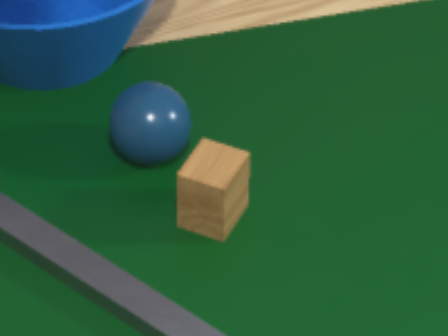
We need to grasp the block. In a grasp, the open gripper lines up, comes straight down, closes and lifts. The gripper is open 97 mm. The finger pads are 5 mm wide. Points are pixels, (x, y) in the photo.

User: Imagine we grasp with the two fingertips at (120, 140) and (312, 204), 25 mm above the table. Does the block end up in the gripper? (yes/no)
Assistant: yes
